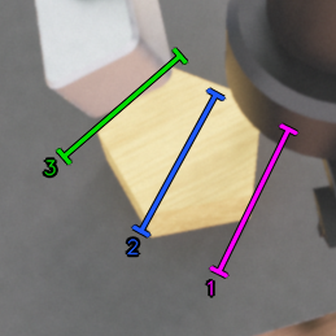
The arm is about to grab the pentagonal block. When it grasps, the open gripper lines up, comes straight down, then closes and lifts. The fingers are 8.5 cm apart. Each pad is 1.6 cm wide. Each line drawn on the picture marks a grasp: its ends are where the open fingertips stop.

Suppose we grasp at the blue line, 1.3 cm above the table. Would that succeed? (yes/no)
yes
